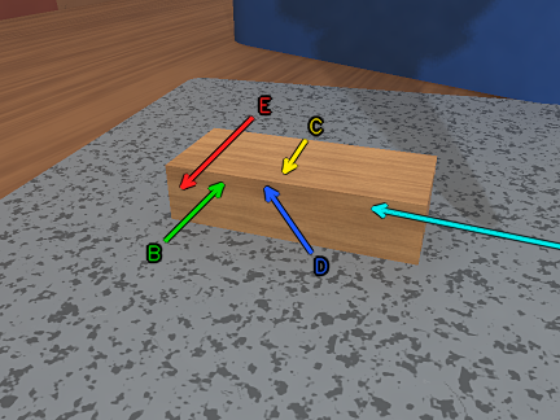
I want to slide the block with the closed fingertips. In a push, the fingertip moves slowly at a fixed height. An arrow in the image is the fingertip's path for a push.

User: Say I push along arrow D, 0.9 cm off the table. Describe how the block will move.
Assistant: It slides, and turns clockwise by about 25° (seen from above).
